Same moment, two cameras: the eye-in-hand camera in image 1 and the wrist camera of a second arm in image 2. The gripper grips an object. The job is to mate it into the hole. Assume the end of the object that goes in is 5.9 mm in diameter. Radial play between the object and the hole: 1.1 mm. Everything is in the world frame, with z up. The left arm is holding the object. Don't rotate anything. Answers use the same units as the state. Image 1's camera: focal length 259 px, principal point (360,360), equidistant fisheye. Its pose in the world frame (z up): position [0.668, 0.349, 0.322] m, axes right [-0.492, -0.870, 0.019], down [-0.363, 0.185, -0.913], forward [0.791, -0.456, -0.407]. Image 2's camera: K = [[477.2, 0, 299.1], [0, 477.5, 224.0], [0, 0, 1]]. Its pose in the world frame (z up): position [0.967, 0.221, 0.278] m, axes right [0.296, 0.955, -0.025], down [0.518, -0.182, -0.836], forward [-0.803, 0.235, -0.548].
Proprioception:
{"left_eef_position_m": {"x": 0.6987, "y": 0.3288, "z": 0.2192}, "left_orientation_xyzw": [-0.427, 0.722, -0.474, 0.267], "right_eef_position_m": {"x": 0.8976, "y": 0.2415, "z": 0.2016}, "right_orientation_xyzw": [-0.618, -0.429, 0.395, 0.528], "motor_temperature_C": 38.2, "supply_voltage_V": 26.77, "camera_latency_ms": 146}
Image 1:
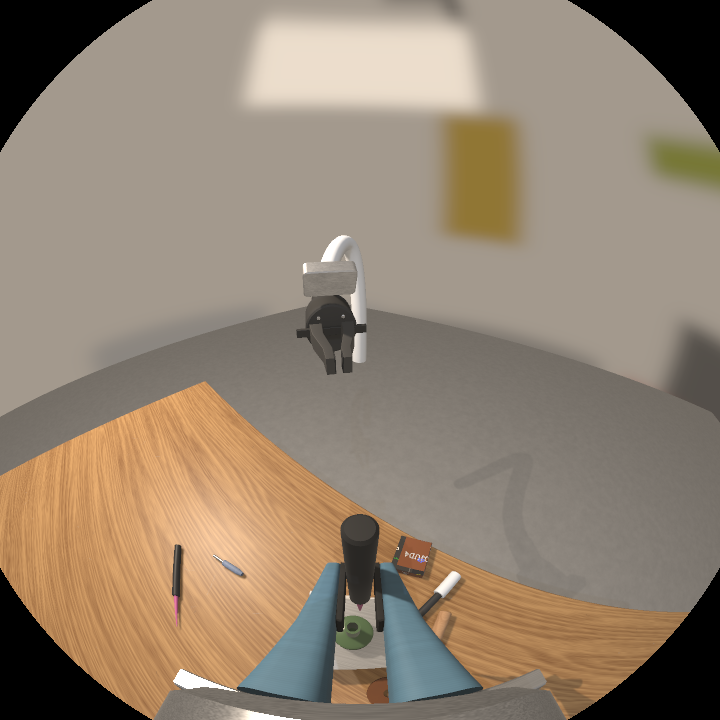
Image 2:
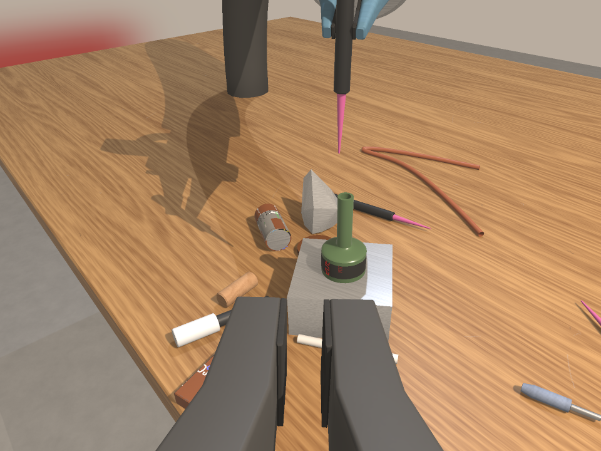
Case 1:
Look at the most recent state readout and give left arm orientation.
[-0.427, 0.722, -0.474, 0.267]
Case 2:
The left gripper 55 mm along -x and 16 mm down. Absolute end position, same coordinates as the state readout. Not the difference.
{"x": 0.6437, "y": 0.3288, "z": 0.2032}
